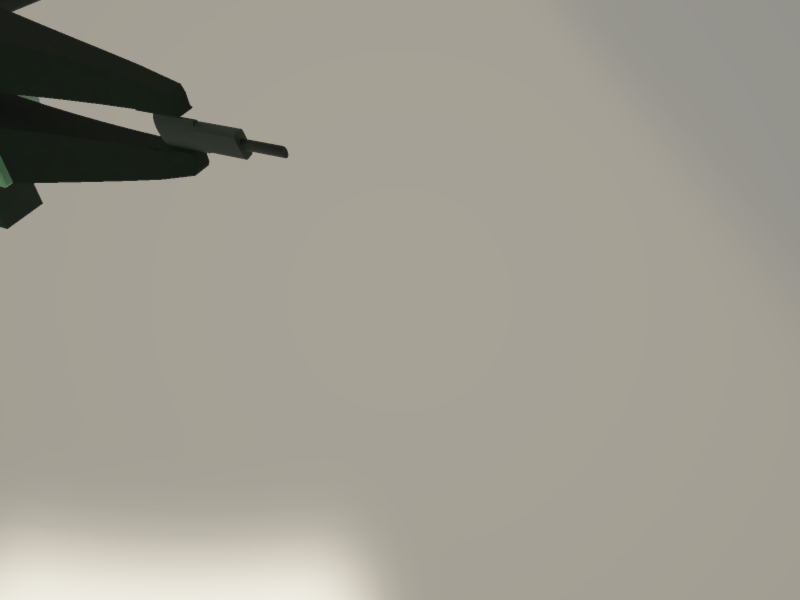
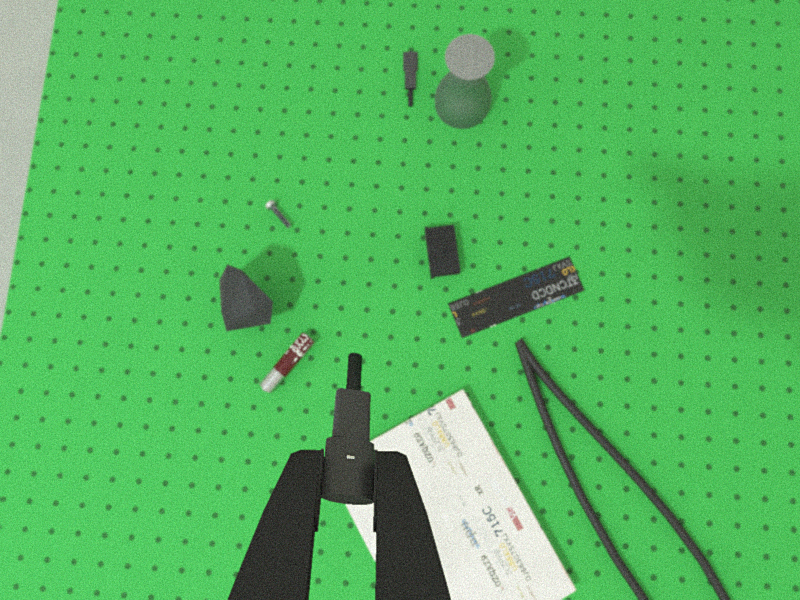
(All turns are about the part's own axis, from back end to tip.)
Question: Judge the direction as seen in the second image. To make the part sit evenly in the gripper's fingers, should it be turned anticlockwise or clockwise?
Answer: Anticlockwise

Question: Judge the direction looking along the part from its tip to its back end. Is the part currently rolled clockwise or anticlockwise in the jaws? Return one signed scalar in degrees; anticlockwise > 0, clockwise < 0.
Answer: 10

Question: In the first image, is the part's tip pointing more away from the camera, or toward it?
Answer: Toward

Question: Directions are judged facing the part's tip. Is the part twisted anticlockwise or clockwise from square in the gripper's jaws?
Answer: Anticlockwise
